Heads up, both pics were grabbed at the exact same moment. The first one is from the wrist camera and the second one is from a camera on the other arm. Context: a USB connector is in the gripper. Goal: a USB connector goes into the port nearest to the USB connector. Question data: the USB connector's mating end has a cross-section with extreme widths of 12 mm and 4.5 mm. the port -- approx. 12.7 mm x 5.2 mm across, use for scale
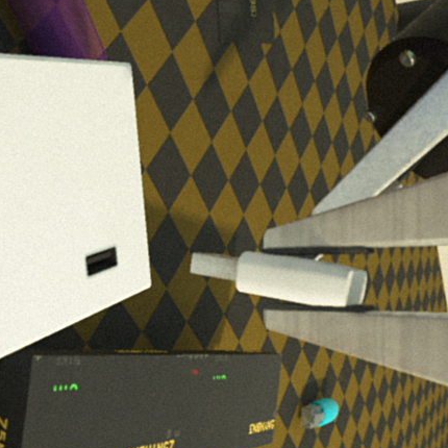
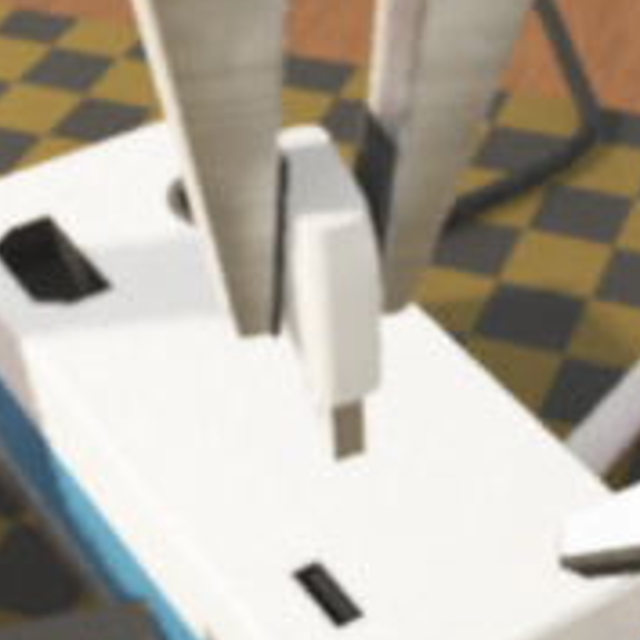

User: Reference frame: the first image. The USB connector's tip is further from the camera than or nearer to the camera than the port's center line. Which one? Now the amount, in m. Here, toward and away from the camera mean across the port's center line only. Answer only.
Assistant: 0.0012 m nearer

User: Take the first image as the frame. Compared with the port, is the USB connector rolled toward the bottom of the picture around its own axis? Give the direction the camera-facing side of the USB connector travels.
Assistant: no

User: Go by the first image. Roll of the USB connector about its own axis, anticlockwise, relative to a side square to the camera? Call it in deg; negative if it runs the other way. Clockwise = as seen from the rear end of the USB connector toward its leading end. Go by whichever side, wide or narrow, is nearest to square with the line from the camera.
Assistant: 3
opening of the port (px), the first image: [101, 261]
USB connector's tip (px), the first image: [203, 263]
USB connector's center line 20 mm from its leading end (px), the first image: [289, 277]
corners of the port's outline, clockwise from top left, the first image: [84, 256], [115, 245], [117, 265], [87, 277]
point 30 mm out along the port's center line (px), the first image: [208, 266]
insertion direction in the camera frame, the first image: [-0.84, -0.06, 0.55]
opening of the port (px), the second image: [327, 594]
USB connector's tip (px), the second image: [335, 426]
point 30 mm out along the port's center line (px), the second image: [332, 431]
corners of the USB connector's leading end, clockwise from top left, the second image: [302, 398], [335, 388], [369, 454], [334, 466]
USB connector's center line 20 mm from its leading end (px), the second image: [323, 289]
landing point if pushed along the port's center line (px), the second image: [329, 586]
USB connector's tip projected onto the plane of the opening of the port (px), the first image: [99, 258]
